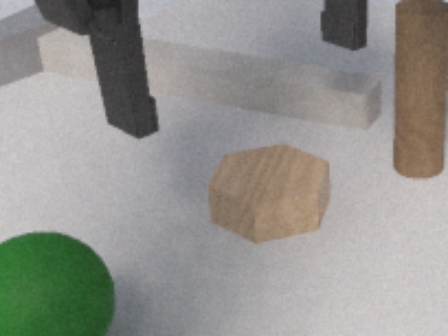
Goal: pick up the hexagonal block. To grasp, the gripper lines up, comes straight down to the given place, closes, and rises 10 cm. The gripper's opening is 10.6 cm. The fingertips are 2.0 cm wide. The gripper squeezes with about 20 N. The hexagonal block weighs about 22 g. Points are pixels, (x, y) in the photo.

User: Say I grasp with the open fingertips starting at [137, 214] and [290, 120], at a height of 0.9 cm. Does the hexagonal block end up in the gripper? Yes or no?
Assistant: No
